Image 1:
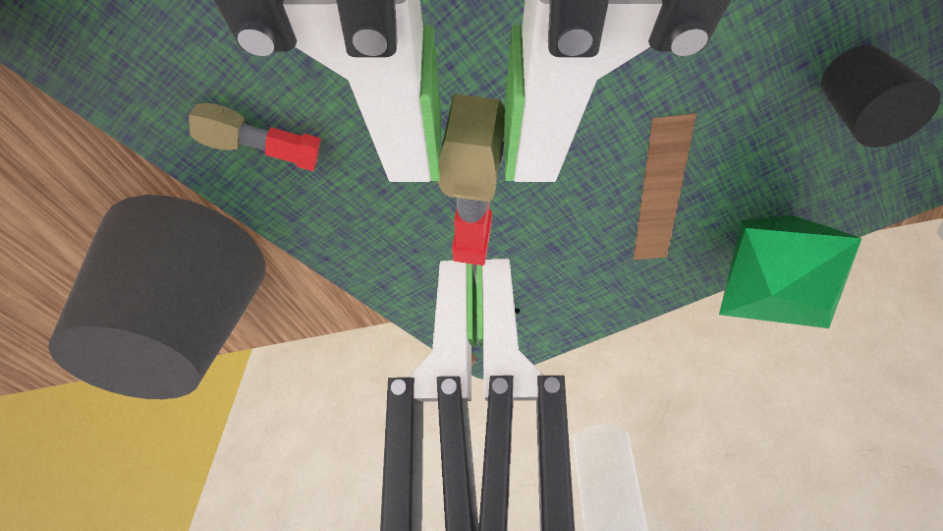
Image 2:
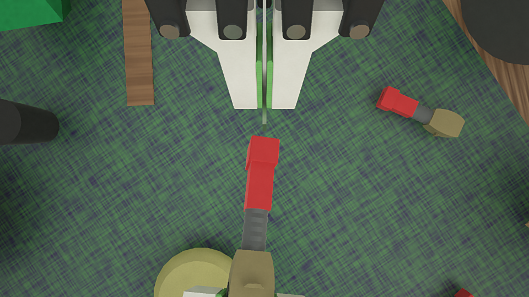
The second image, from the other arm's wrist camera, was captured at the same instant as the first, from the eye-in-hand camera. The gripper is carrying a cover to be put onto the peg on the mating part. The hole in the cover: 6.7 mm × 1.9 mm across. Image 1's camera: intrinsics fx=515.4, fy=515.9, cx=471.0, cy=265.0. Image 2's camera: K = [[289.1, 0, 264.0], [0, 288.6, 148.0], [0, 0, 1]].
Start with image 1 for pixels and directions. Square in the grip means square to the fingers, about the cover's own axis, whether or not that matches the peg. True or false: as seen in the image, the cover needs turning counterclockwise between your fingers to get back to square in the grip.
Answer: True
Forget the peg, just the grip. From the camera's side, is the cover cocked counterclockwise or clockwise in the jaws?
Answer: clockwise
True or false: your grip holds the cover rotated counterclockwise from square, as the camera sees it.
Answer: False
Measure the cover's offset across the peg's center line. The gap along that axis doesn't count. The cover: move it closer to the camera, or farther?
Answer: Farther
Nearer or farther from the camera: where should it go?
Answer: farther
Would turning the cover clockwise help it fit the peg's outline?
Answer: No.
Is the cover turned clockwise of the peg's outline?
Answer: Yes.
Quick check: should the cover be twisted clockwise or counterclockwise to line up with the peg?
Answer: counterclockwise
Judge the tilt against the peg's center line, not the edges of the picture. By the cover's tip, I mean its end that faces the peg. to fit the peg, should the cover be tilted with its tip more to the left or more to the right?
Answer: right
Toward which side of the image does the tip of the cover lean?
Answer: Left
